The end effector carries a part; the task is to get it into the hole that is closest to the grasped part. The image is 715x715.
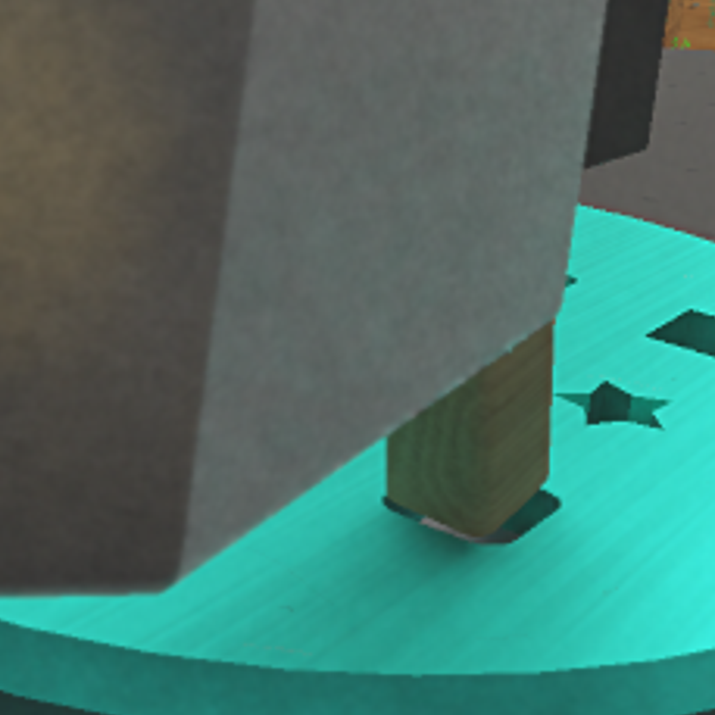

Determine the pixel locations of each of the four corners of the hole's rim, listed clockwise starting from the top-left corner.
[370, 502], [450, 454], [571, 497], [499, 551]
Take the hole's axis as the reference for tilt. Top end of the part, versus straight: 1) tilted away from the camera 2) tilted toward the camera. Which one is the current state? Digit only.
2
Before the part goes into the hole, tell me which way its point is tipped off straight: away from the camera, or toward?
Away
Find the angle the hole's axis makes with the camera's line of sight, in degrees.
65 degrees
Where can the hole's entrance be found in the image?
[473, 500]
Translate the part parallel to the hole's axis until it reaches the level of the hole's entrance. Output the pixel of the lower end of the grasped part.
[465, 500]
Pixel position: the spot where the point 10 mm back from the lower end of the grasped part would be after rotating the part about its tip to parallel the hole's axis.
[482, 384]
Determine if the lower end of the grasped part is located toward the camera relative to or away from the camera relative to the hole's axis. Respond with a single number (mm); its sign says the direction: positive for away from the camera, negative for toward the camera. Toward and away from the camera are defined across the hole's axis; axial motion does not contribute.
-0.2
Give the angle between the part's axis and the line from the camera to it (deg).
53 degrees
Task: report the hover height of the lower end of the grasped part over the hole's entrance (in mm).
1.9 mm
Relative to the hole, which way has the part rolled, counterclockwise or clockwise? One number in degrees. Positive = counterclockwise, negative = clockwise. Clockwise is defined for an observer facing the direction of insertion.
-4
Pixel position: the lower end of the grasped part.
[468, 482]
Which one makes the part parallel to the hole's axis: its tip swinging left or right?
Left
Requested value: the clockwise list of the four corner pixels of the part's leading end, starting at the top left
[376, 493], [455, 427], [557, 470], [483, 543]
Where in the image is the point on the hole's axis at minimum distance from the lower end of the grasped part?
[476, 481]
